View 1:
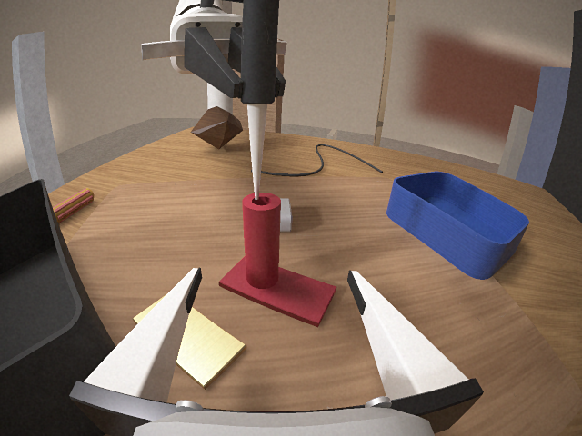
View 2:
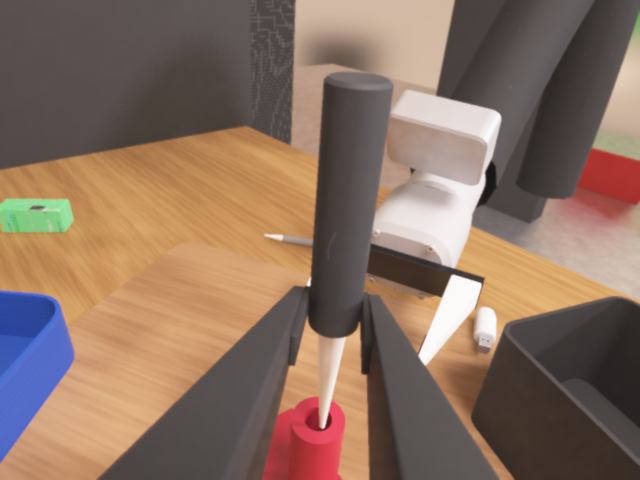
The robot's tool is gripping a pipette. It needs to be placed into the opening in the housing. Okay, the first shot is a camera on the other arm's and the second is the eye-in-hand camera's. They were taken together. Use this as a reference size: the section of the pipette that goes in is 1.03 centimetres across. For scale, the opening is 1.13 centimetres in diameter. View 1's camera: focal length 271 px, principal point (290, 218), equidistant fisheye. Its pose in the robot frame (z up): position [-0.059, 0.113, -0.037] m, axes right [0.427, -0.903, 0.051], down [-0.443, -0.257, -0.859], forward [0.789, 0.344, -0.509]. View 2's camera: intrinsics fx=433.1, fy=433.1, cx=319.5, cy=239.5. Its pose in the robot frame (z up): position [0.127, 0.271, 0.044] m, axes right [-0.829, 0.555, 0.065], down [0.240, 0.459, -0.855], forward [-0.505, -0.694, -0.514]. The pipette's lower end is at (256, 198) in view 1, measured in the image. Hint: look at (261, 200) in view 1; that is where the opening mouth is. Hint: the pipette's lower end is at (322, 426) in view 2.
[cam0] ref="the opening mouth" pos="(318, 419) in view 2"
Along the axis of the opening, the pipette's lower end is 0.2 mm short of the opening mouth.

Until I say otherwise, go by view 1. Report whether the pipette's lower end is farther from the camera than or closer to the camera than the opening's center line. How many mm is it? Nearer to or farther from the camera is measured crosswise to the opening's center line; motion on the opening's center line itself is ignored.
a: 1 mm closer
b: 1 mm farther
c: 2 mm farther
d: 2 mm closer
c

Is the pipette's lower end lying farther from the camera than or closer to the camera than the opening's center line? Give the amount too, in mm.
2 mm farther

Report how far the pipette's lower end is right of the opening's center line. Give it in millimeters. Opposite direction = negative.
-3
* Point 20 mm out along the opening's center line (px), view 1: (261, 167)
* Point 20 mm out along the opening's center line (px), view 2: (321, 385)
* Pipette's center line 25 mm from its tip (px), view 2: (326, 382)
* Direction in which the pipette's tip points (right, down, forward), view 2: [-0.07, 0.86, 0.51]
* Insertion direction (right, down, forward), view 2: [-0.07, 0.86, 0.51]
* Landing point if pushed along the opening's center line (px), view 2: (322, 426)
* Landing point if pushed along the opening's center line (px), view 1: (256, 199)
